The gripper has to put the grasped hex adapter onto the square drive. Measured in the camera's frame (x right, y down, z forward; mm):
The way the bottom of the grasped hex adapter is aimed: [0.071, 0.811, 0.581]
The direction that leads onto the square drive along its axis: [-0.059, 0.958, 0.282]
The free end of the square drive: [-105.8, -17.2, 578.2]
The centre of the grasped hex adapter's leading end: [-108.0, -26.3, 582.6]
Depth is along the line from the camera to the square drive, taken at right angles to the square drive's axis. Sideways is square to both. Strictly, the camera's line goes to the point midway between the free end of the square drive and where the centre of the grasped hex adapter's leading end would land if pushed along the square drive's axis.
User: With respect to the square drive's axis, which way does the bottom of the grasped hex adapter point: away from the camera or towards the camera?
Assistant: away
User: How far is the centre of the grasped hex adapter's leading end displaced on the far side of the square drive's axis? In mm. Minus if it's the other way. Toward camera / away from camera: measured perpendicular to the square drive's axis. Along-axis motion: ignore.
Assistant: 7
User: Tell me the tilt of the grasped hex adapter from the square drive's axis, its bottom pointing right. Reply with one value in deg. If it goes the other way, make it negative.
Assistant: 10.4
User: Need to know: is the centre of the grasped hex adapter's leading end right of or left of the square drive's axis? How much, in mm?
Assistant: 1 mm left
